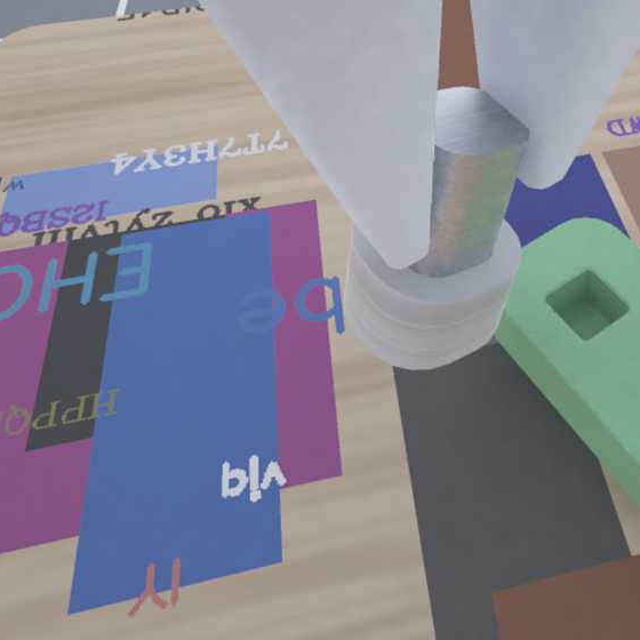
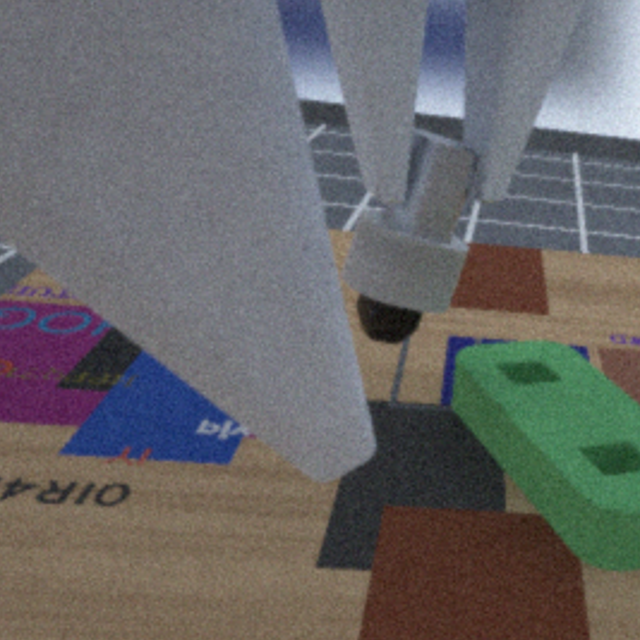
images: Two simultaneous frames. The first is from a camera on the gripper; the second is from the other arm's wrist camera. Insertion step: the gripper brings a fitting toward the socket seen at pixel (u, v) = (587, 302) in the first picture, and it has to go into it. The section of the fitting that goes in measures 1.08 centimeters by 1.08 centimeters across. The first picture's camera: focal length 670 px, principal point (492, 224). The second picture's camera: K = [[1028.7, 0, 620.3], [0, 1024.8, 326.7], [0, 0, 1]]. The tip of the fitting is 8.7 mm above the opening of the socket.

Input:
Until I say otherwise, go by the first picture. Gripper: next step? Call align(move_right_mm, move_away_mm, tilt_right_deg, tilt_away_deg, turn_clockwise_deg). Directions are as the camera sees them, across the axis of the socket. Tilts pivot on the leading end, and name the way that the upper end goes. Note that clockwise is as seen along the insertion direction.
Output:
align(29.2, 16.4, -12, -10, 0)
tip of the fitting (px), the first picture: (412, 351)
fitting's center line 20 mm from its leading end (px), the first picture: (433, 262)
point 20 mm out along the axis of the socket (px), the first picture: (602, 234)
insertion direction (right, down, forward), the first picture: [-0.01, 0.64, 0.77]
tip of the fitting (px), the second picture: (379, 337)
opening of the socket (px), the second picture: (528, 371)
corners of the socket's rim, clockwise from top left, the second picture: (495, 363), (540, 359), (563, 379), (515, 384)
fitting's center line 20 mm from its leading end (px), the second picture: (409, 249)
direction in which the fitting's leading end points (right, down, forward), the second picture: [-0.36, 0.91, 0.20]
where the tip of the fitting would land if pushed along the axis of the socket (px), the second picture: (377, 374)
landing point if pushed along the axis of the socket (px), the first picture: (417, 376)
